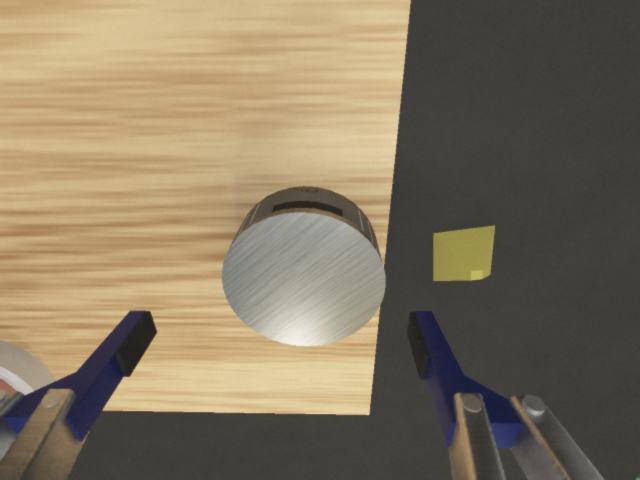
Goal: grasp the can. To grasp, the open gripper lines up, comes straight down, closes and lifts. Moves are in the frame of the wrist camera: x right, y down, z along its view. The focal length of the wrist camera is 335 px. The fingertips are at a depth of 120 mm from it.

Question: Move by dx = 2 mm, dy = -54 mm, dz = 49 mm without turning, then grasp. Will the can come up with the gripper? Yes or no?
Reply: No
